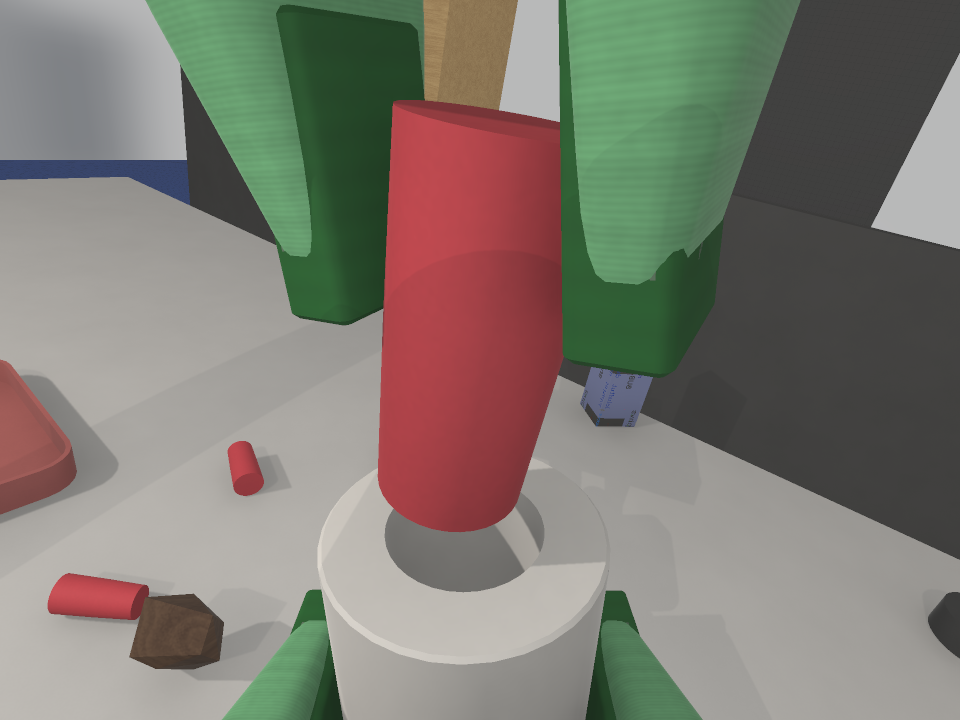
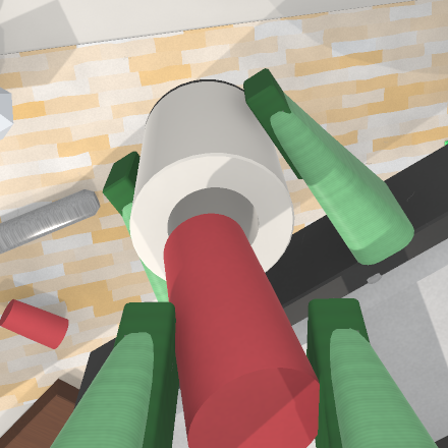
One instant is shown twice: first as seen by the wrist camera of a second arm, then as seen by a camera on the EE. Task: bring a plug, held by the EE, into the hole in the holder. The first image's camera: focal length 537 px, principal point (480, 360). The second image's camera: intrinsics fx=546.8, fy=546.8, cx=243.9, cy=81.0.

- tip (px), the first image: (450, 476)
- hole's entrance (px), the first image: (464, 526)
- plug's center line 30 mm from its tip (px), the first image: (503, 166)
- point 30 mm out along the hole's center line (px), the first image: (464, 238)
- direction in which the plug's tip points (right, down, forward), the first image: [-0.16, 0.86, 0.49]
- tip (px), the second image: (205, 250)
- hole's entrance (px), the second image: (213, 226)
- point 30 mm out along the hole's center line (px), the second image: (223, 368)
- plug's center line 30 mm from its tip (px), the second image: (252, 402)
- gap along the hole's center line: 5.9 mm
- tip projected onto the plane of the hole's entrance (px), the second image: (204, 228)
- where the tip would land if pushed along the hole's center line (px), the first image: (450, 522)

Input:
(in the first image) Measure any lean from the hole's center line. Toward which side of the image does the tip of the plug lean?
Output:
Left

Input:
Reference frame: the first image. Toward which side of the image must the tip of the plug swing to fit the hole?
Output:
Right

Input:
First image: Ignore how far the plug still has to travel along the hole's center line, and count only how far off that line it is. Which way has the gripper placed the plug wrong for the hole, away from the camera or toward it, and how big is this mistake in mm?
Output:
Away from the camera, 0.7 mm.

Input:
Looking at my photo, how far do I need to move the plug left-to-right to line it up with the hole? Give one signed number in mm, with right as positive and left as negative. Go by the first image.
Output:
+1.5 mm

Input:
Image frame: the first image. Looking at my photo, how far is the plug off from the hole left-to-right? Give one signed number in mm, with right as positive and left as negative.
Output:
-1.5 mm

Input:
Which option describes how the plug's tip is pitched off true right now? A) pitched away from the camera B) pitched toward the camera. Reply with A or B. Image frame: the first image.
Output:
A

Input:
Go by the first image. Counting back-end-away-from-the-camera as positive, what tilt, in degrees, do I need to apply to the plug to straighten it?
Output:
4 degrees
